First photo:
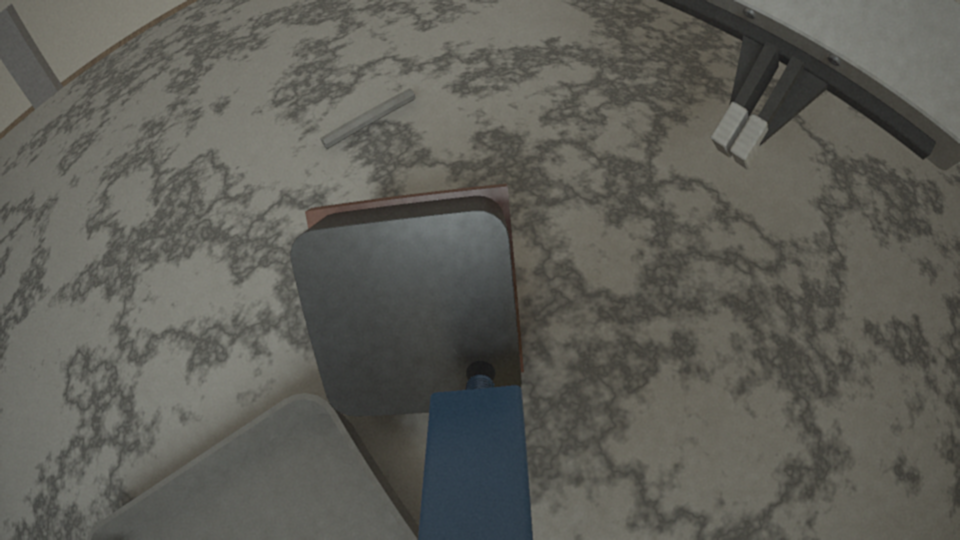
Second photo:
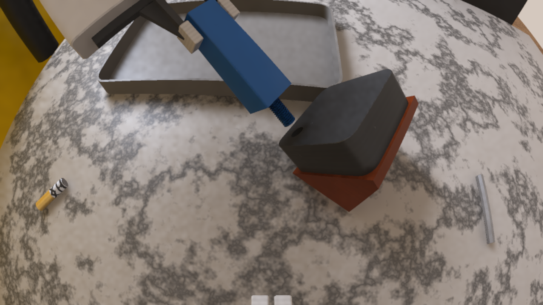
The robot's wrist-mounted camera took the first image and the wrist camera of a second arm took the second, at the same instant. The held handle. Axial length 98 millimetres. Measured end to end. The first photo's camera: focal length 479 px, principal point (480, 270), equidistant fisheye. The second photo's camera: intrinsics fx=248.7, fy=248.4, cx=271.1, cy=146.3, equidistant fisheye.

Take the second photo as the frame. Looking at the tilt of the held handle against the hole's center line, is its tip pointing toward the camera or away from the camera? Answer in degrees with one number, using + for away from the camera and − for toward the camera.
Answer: 0
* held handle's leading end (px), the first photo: (480, 386)
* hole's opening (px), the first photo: (480, 373)
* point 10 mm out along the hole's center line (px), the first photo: (480, 388)
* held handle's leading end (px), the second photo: (289, 122)
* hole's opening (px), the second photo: (297, 131)
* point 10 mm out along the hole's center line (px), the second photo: (288, 121)
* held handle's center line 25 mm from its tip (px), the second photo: (267, 95)
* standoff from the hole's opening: 8.7 mm
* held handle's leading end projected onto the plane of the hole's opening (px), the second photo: (297, 131)
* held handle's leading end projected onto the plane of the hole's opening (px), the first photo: (480, 373)

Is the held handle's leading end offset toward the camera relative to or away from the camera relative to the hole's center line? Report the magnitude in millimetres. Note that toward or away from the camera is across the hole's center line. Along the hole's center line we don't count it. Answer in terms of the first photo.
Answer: 0.0 mm

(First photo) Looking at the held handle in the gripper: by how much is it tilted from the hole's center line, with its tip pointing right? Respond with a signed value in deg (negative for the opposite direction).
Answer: 0
